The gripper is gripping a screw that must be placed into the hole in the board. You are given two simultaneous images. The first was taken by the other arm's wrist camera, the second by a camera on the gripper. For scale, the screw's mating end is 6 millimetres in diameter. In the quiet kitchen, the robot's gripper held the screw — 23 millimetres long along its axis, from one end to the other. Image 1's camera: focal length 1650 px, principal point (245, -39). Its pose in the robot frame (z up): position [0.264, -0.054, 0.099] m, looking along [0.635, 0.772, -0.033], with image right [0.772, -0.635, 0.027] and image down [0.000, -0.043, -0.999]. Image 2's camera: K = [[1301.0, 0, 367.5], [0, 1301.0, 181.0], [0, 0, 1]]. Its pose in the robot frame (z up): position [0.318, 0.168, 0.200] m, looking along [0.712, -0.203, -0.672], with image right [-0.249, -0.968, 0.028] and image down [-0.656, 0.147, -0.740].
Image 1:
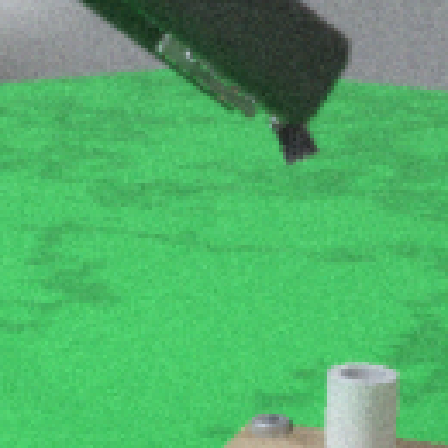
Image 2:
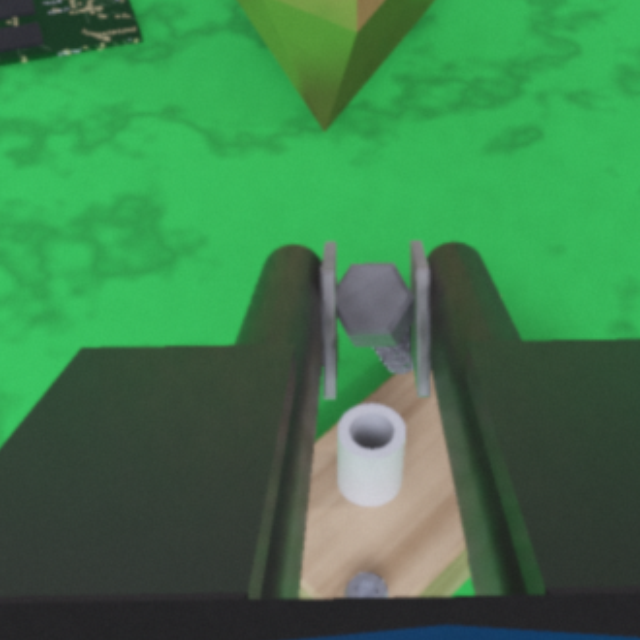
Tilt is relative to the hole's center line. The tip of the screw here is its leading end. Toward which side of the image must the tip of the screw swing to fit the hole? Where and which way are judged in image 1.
Left
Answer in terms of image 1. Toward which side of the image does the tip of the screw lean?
Right
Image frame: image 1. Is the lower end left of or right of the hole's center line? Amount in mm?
10.1 mm left
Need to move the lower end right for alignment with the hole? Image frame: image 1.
yes
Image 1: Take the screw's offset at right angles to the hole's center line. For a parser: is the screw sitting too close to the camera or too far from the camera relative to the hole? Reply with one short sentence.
It is too close to the camera.
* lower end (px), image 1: (303, 158)
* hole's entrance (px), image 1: (362, 373)
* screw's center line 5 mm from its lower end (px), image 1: (290, 127)
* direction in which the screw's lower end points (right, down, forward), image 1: [0.40, 0.92, -0.02]
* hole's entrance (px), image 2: (371, 430)
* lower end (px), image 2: (402, 354)
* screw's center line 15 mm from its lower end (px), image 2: (381, 318)
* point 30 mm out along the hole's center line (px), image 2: (378, 306)
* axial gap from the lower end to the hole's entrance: 34.9 mm
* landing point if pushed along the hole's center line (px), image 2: (391, 499)
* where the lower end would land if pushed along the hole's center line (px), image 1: (296, 387)
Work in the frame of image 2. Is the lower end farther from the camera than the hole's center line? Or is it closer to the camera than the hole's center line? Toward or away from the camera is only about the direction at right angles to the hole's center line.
closer
